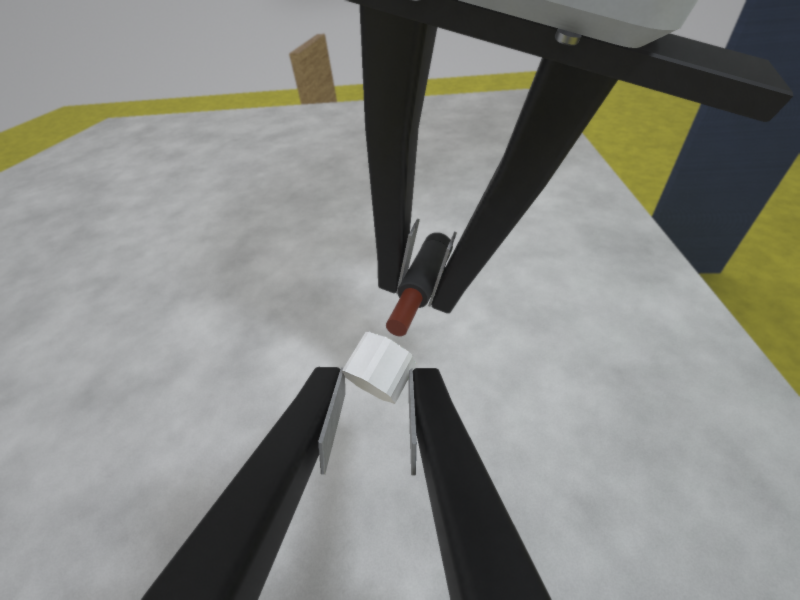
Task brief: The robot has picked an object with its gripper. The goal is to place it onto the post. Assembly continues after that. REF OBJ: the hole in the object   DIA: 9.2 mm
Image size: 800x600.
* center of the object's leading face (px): (389, 348)
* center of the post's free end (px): (396, 328)
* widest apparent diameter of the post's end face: 23 px
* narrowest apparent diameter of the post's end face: 15 px
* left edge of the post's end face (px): (386, 323)
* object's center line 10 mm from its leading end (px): (375, 373)
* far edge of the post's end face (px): (393, 334)
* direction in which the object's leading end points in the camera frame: [0.47, -0.80, 0.38]
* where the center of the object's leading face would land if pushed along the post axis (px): (403, 321)
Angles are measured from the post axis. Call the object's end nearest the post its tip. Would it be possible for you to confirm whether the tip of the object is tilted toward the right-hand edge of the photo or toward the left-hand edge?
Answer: It is tilted toward the right-hand edge.
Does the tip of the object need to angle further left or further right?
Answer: Further left
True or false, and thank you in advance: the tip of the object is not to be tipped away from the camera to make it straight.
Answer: False
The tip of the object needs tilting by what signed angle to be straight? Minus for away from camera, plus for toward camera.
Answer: -22.0°
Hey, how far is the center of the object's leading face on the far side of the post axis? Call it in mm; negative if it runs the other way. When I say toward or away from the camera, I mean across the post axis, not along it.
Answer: -5.2
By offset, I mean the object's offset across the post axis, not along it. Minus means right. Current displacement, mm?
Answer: -1.2 mm
